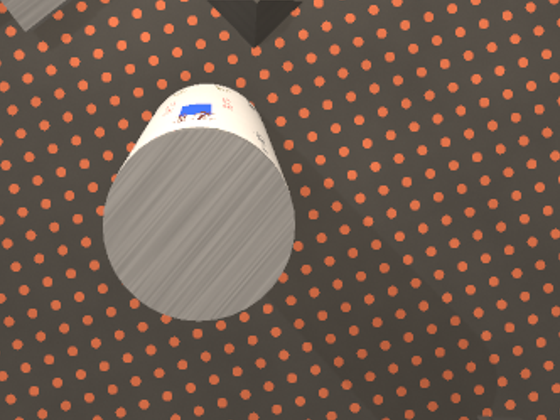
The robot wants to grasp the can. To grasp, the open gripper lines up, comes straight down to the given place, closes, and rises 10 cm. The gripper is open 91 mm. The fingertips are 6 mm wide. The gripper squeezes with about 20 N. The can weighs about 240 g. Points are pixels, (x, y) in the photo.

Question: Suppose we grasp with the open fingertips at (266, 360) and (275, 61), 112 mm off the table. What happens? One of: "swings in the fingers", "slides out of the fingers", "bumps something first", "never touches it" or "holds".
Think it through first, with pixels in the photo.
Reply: Way in: clear.
The fingers overlap it by 22 mm from their tips.
They meet a corner or a slope.
That's too steep for friction to hold.
Answer: slides out of the fingers
